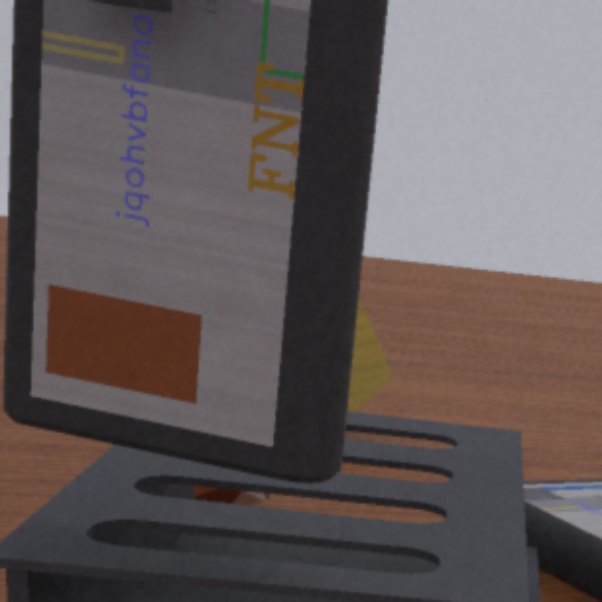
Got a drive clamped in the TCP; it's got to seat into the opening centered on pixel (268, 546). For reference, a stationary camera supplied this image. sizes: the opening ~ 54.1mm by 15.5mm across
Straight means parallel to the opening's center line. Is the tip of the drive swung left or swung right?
It's swung left.
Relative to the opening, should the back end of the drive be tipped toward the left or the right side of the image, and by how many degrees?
Toward the left side, 3 degrees
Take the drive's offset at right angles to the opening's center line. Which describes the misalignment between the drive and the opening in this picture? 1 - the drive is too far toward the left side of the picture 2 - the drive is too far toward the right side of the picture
1
